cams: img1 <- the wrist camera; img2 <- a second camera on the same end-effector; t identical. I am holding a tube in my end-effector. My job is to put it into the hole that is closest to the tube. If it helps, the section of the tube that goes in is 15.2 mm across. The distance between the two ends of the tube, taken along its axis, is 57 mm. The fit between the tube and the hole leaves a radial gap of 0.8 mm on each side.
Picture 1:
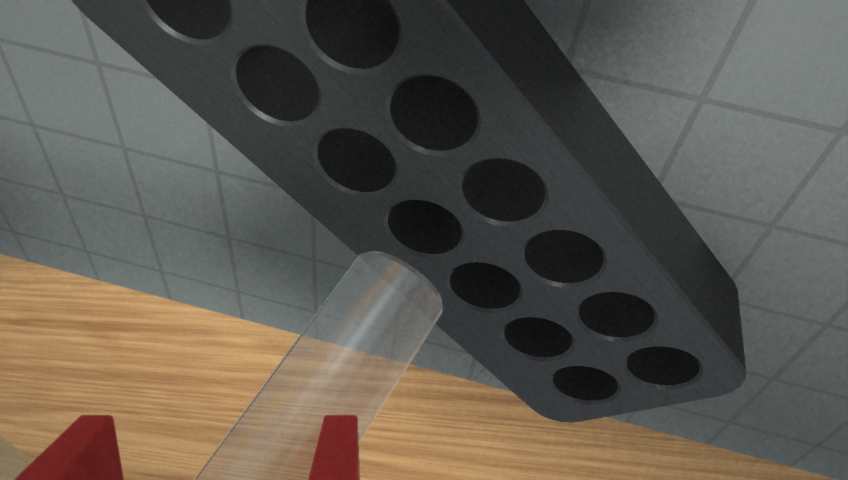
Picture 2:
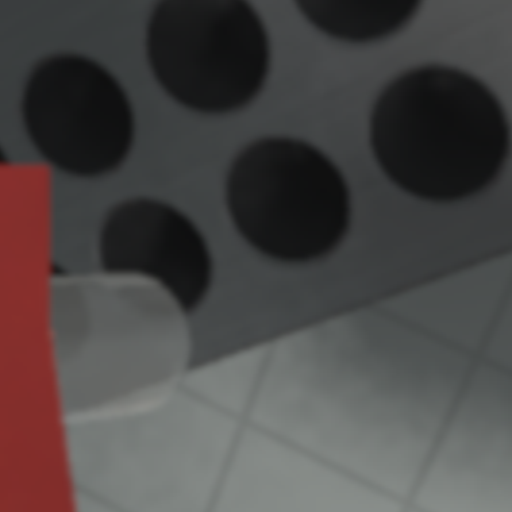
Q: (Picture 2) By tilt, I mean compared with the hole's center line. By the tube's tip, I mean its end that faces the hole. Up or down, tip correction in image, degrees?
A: Up 20°
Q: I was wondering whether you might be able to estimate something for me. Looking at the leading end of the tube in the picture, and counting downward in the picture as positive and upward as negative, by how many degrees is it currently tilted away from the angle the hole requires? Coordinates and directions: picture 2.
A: +20°
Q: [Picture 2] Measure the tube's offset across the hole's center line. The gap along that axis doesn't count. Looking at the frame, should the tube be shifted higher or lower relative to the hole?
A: Higher
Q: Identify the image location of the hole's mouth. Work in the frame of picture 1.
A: (432, 117)
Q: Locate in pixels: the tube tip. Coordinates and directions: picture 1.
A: (402, 280)
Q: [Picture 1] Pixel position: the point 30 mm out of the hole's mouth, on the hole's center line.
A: (389, 230)
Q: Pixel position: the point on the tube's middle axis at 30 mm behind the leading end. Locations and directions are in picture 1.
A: (281, 456)
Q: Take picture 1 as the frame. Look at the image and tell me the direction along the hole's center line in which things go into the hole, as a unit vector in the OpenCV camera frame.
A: [0.23, -0.71, 0.66]
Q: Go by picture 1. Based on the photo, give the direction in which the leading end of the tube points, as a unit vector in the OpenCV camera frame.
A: [0.52, -0.75, 0.42]
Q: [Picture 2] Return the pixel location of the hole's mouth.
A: (283, 203)
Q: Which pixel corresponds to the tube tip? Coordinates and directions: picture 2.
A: (135, 343)
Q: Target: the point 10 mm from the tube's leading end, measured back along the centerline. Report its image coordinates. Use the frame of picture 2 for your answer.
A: (85, 348)
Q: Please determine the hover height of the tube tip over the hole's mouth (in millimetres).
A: 37.3 mm
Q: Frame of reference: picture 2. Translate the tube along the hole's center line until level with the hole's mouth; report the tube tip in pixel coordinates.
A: (259, 225)
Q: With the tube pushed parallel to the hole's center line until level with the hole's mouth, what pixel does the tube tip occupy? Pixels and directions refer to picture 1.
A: (453, 131)
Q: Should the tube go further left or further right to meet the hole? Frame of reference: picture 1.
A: left
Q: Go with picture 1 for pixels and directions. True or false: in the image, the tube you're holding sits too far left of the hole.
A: False
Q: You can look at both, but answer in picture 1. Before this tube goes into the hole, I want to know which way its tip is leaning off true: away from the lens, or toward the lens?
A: Toward the lens
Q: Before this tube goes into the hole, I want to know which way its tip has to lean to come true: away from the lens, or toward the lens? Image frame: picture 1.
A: Away from the lens
